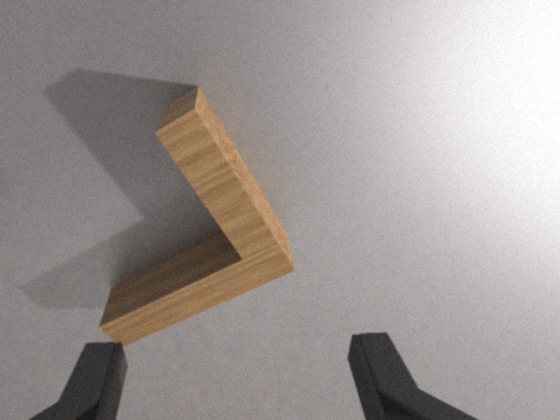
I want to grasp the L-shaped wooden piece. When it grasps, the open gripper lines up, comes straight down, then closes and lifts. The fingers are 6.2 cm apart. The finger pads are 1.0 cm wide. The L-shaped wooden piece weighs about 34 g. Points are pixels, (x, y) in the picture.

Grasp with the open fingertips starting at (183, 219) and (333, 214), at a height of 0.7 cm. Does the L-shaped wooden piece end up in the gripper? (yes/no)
yes
